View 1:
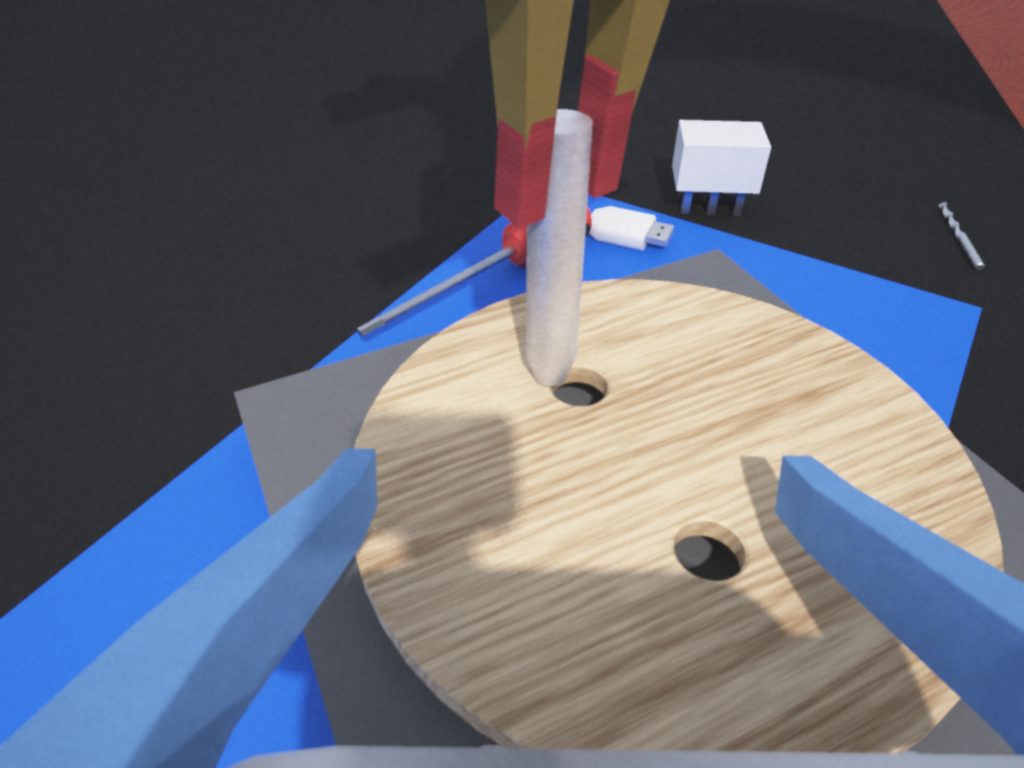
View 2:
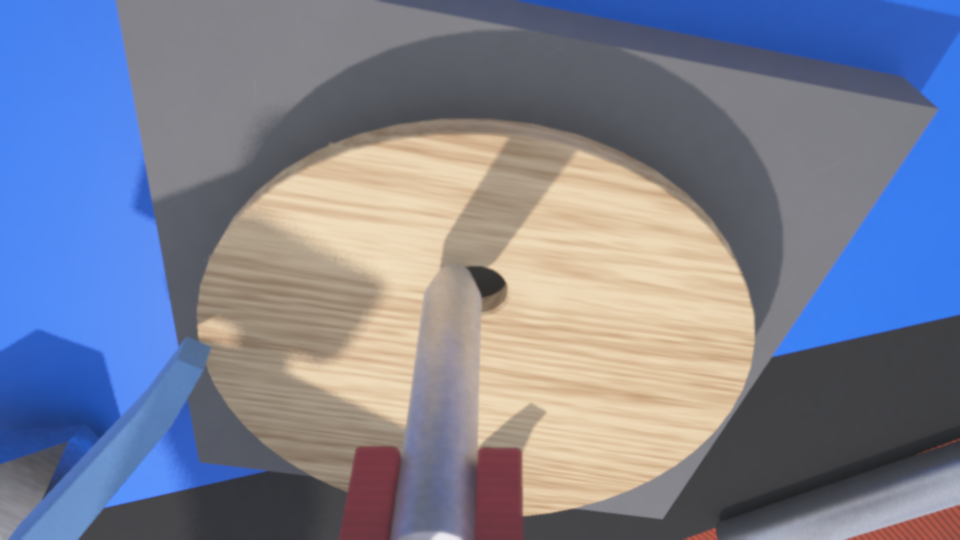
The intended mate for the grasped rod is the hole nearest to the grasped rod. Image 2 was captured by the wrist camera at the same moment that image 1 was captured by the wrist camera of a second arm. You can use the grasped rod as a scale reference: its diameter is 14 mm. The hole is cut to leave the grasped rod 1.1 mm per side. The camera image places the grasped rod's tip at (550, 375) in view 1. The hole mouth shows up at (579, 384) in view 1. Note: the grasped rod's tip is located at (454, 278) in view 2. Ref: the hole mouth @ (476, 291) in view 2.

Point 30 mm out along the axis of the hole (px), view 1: (586, 298)
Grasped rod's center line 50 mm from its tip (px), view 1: (556, 214)
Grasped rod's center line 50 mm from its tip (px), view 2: (440, 442)
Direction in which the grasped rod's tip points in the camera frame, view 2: [0.01, -0.61, 0.79]
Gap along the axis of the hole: 2 mm
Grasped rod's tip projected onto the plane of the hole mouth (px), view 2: (454, 273)
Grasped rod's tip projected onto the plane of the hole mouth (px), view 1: (550, 380)

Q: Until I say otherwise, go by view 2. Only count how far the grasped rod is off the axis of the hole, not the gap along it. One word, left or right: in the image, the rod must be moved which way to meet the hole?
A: right

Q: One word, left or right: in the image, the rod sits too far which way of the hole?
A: left

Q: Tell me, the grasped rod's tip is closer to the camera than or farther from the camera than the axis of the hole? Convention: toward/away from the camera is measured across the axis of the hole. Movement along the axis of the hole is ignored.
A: Closer

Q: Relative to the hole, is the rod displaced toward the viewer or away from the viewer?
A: Toward the viewer

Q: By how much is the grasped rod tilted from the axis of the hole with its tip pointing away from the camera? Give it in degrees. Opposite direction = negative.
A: 2

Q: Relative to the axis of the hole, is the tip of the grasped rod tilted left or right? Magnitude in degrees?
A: Left, 1 degree
